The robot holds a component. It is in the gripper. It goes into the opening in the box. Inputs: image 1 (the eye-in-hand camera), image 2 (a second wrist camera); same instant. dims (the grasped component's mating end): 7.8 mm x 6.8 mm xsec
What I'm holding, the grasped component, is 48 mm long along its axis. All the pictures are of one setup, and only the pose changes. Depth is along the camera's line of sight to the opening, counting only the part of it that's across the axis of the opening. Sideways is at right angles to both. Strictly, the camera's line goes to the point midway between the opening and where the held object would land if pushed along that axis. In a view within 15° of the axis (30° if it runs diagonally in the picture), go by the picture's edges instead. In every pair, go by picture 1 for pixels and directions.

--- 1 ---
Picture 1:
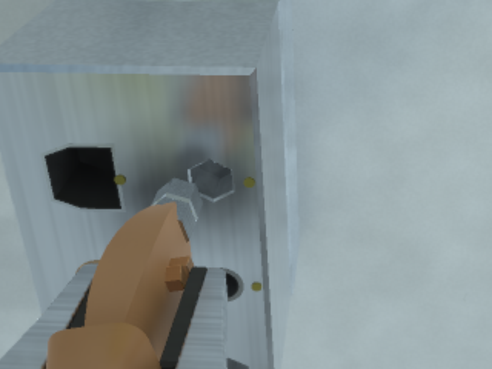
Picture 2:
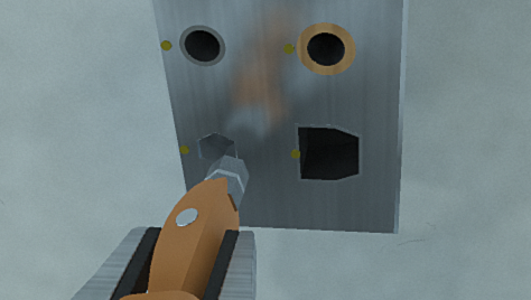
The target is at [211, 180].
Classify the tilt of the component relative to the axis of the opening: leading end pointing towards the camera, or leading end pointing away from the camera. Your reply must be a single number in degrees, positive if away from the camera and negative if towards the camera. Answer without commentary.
0
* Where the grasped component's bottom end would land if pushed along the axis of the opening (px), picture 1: [188, 177]

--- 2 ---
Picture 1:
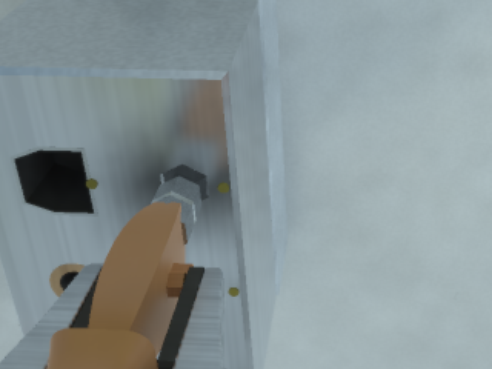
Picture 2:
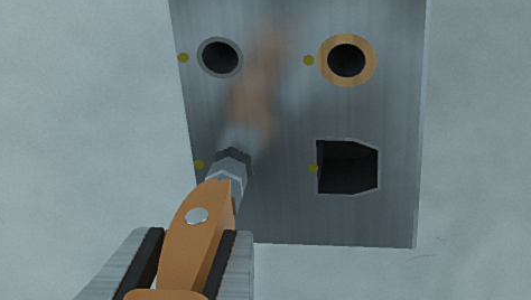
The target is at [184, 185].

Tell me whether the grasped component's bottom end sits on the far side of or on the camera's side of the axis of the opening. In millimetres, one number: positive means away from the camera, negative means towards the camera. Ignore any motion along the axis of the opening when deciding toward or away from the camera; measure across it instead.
0.0

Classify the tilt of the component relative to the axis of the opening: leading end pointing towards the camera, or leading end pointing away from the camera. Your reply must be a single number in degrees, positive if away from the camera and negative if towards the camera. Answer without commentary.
0
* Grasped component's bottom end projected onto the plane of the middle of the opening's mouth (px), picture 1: [184, 185]

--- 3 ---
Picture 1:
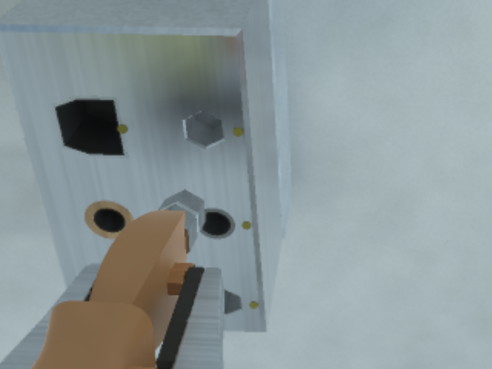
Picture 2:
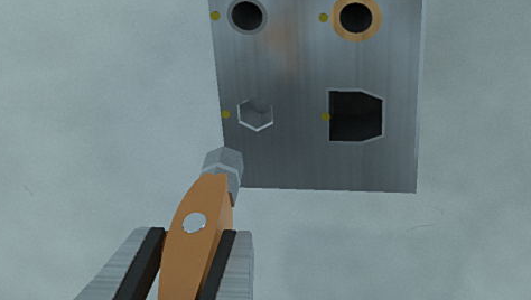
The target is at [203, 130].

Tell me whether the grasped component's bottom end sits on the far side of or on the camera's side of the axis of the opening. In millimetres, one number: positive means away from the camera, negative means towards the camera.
+1.5

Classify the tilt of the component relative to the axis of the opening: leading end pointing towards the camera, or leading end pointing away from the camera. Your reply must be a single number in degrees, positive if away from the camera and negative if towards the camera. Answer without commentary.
+11
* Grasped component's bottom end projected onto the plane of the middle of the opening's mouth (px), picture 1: [212, 139]

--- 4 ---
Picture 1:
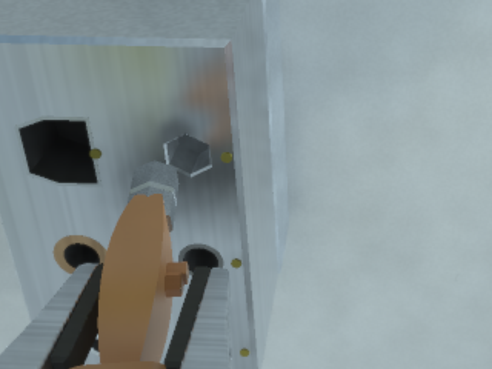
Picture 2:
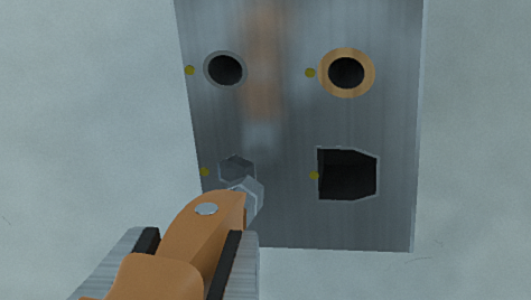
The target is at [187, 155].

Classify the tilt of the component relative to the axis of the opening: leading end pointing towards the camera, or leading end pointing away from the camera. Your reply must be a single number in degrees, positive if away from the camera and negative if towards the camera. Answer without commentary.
-10
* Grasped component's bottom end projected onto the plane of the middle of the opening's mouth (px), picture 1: [167, 154]

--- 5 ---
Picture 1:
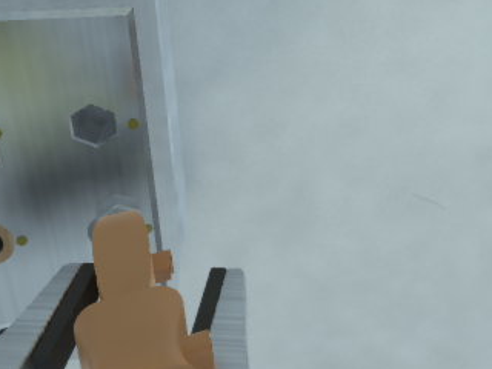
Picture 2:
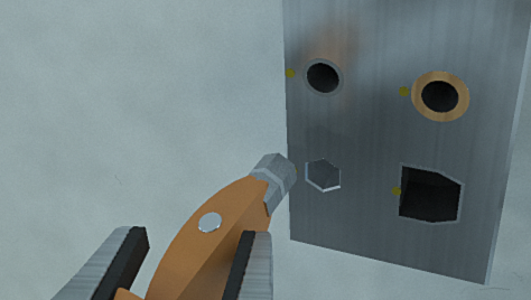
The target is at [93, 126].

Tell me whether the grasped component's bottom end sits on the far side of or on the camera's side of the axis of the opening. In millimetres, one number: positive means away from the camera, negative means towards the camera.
+8.5

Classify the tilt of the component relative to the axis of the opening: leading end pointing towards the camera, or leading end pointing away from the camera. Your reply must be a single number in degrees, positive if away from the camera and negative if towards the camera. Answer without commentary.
+14
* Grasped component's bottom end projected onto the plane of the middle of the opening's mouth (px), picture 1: [127, 171]

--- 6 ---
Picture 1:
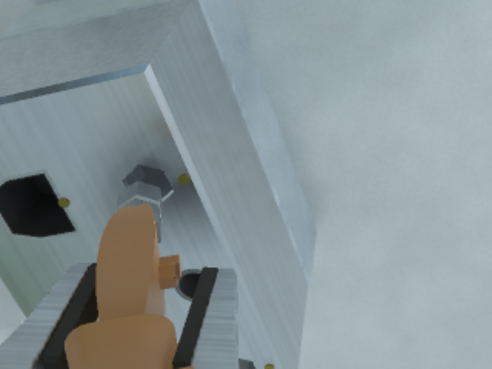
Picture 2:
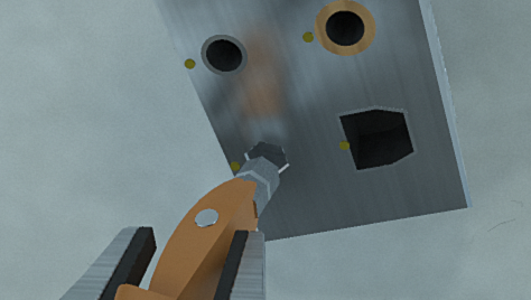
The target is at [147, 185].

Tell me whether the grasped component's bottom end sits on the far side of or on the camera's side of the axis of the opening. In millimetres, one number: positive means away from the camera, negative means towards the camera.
+0.1

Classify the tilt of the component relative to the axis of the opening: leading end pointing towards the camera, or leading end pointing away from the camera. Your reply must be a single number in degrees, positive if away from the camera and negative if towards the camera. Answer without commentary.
+10
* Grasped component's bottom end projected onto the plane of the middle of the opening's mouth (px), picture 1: [147, 185]
